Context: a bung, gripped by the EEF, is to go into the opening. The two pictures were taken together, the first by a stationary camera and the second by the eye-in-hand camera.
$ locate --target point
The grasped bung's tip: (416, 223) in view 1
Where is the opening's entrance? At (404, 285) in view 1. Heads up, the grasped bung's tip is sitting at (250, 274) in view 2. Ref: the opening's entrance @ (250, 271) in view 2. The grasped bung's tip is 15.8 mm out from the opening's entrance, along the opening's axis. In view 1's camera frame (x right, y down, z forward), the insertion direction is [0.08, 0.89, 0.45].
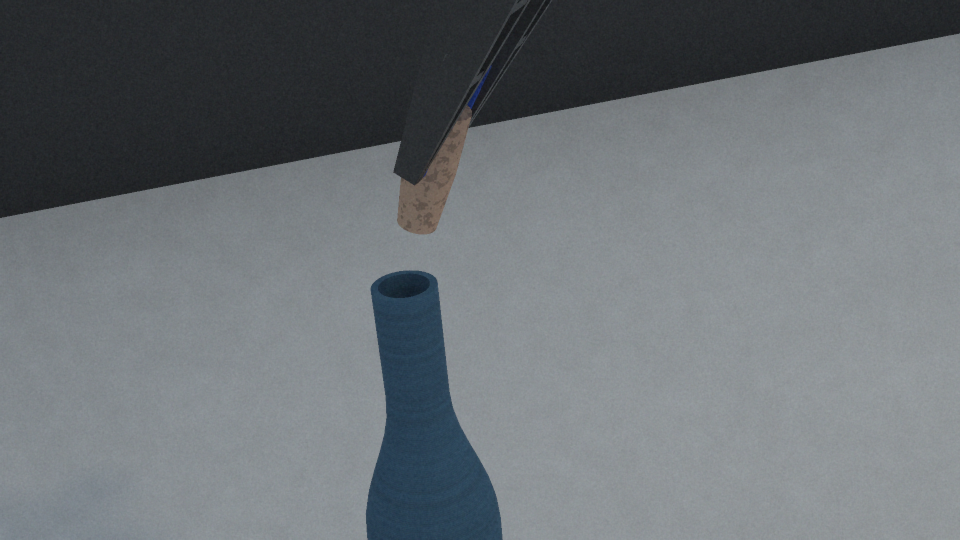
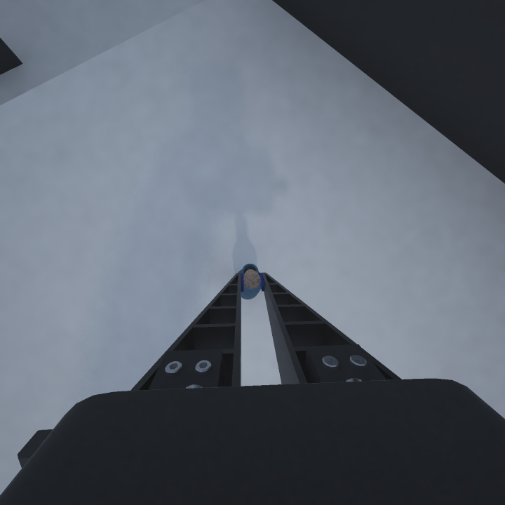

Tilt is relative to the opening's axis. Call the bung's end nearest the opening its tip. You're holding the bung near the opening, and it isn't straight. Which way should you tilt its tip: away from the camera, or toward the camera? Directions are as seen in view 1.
toward

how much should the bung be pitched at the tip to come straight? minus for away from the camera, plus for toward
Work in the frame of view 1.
+8.2°

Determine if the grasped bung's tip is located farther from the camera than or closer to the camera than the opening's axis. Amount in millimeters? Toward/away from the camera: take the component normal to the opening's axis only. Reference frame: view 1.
Closer, 2.5 mm

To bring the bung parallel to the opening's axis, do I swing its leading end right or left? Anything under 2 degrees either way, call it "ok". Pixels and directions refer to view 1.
Right

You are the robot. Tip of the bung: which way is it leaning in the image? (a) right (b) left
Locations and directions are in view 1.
b
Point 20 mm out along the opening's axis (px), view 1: (393, 203)
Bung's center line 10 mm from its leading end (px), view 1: (425, 183)
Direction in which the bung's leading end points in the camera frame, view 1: [-0.22, 0.82, 0.53]
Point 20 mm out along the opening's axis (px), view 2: (250, 267)
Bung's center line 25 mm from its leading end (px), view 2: (251, 279)
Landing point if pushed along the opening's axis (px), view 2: (250, 277)
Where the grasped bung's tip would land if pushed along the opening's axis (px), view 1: (424, 288)

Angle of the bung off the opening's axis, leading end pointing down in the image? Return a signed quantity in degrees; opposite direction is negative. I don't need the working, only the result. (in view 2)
-18.1

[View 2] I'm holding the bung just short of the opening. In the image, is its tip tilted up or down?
Up
